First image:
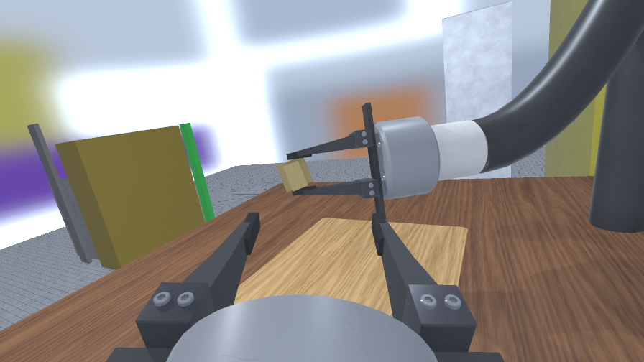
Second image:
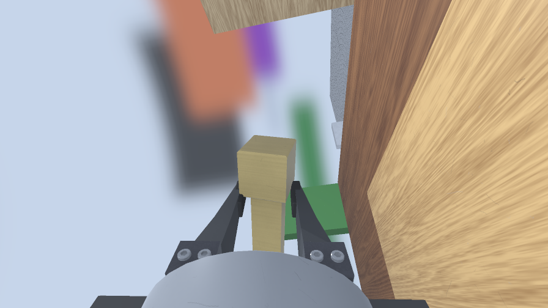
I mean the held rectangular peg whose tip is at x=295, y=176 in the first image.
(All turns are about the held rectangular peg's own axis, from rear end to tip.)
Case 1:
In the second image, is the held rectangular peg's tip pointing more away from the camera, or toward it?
away

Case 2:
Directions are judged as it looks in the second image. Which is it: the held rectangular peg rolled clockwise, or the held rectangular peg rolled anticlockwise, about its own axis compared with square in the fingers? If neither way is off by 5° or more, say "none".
clockwise
